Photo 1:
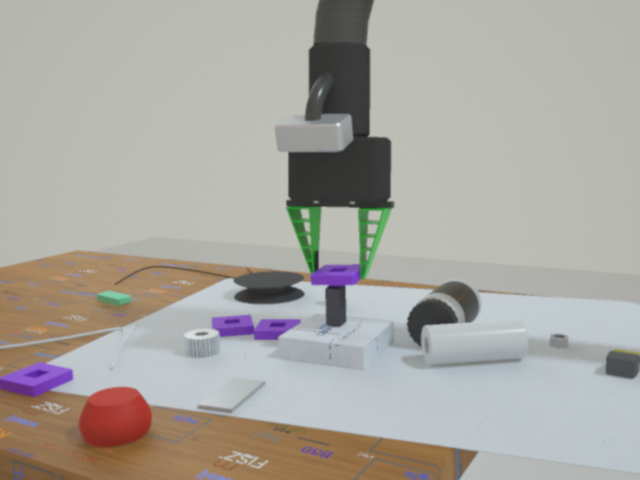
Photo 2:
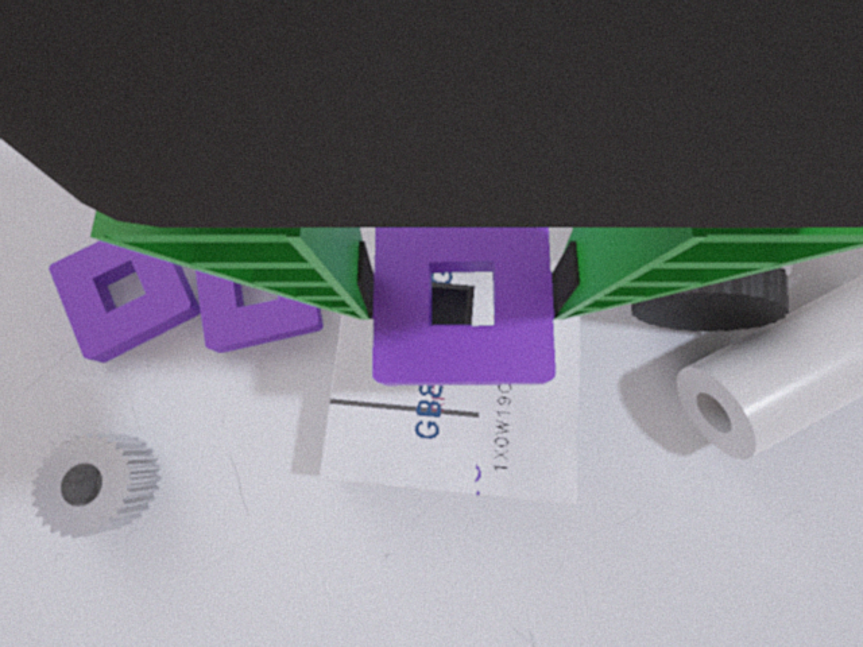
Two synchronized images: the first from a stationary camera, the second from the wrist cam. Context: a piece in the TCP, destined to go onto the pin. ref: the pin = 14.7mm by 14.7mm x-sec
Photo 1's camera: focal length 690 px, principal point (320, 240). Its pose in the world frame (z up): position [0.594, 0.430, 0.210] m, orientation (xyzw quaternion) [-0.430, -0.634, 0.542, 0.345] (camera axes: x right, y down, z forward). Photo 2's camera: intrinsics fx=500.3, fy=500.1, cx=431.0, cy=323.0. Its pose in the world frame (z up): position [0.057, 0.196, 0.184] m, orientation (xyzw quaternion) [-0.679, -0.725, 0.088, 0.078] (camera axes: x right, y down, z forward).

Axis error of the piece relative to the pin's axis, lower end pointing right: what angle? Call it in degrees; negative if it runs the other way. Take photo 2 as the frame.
3
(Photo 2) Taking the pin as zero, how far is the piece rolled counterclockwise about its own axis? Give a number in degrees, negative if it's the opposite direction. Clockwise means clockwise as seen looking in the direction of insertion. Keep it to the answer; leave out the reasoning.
5
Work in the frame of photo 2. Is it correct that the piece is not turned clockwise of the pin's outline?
Yes
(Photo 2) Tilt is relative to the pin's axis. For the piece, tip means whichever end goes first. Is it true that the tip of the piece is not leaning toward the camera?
Yes
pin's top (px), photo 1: (335, 285)
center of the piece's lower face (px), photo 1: (339, 279)
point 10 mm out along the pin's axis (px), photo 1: (335, 274)
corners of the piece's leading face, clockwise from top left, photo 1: (310, 285), (325, 274), (366, 273), (354, 285)
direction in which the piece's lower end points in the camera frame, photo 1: [0.10, 0.98, 0.19]
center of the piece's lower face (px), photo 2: (462, 302)
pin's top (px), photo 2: (445, 307)
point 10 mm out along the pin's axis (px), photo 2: (446, 296)
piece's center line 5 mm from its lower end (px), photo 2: (462, 297)
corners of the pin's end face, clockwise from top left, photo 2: (427, 286), (467, 289), (464, 329), (423, 325)
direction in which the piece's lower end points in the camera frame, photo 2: [0.07, 0.20, 0.98]
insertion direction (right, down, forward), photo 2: [0.01, 0.23, 0.97]
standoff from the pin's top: 6 mm
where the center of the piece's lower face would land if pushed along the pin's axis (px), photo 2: (461, 308)
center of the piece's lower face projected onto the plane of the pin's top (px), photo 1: (339, 285)
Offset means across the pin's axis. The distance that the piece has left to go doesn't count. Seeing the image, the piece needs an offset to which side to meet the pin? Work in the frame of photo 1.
The left
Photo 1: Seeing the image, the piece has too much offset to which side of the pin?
The right
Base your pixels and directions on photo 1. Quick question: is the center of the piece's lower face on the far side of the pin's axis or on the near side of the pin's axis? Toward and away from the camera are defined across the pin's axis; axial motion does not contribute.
near side
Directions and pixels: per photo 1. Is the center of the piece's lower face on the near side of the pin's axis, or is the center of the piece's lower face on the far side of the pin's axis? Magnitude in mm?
near side, 1 mm
